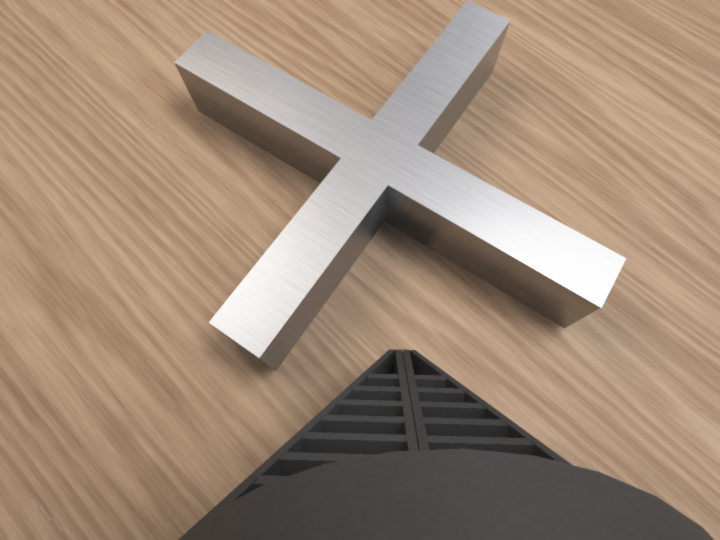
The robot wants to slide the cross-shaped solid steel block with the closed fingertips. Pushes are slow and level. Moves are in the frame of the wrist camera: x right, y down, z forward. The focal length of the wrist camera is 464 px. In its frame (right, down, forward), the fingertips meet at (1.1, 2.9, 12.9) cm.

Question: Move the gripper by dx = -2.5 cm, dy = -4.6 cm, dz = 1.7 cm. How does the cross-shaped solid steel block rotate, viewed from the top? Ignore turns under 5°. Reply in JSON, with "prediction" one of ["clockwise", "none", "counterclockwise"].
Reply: {"prediction": "clockwise"}

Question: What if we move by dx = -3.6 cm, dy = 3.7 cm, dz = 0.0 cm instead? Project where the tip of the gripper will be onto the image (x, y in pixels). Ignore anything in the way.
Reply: (270, 510)
